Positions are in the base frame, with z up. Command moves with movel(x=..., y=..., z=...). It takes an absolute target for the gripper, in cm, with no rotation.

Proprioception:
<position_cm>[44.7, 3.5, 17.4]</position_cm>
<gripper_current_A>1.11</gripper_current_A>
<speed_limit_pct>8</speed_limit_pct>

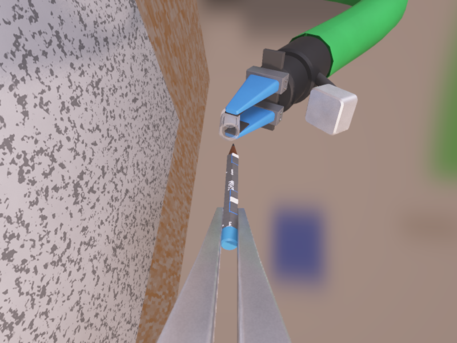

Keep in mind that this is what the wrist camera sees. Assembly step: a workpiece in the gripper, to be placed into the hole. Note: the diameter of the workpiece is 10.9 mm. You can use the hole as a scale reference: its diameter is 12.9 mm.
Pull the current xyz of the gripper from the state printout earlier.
[44.7, 3.5, 17.4]
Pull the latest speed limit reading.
8%
